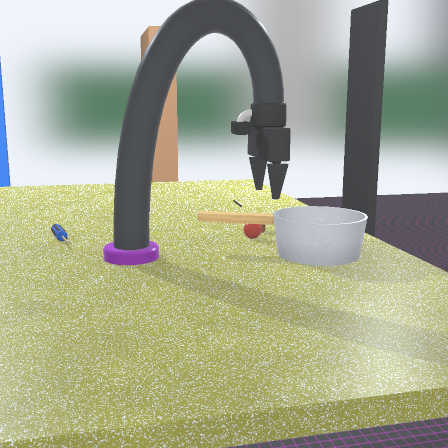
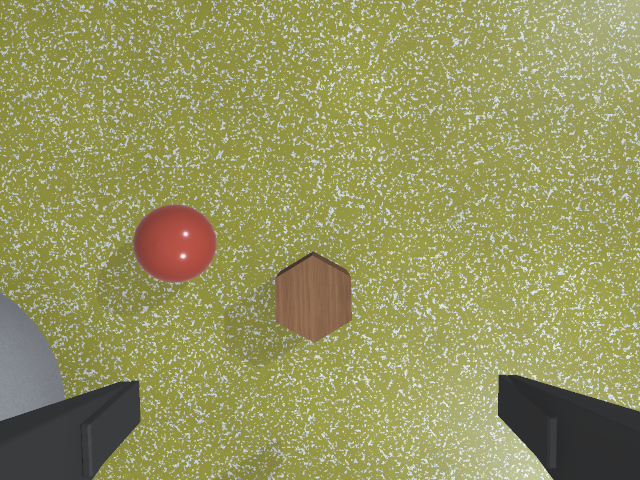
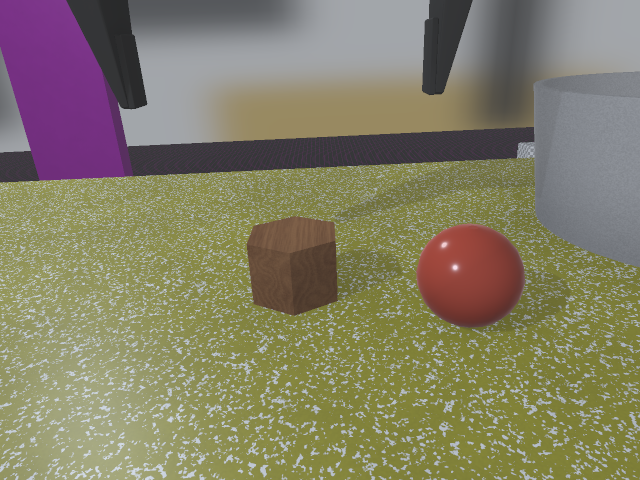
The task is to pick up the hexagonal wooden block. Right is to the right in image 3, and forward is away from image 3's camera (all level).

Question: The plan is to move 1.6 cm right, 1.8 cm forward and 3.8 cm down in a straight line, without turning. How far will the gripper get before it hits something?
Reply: All the way
